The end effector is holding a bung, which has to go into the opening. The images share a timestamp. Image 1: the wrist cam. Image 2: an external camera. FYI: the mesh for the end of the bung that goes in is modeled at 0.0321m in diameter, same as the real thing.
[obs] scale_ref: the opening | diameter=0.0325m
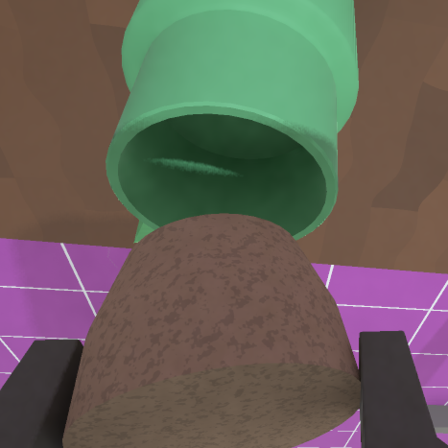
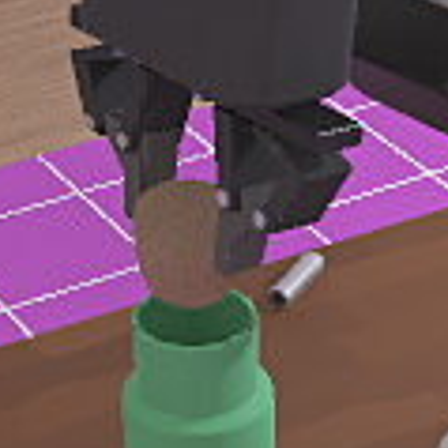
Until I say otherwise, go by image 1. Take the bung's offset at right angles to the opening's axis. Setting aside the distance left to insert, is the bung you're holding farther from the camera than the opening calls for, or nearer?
Farther

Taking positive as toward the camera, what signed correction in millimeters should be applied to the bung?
+2 mm

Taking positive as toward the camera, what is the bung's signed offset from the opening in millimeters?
-2 mm

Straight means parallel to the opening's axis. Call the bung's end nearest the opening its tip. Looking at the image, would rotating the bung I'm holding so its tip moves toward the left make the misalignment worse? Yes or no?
Yes

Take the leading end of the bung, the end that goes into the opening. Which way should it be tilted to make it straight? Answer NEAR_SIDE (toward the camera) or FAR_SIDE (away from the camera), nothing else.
NEAR_SIDE

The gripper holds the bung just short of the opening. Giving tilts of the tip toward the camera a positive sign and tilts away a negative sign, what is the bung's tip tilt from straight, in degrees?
-3°

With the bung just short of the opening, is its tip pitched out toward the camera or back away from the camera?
Back away from the camera
